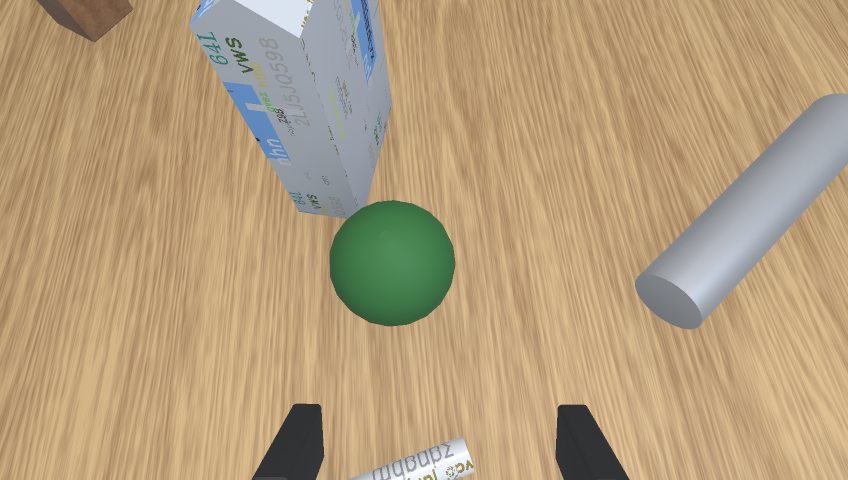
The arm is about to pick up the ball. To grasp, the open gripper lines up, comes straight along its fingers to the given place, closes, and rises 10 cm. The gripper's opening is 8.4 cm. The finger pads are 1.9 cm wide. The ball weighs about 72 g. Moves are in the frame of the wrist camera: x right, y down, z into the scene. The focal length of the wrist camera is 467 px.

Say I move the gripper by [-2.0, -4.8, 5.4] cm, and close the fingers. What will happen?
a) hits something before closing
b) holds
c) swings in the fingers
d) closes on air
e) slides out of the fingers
b

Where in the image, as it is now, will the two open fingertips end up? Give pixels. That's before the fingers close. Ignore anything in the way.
[306, 284] and [482, 283]

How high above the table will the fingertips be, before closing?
3.3 cm

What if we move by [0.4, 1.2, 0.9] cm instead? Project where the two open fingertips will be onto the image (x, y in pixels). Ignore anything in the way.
[338, 453] and [559, 454]
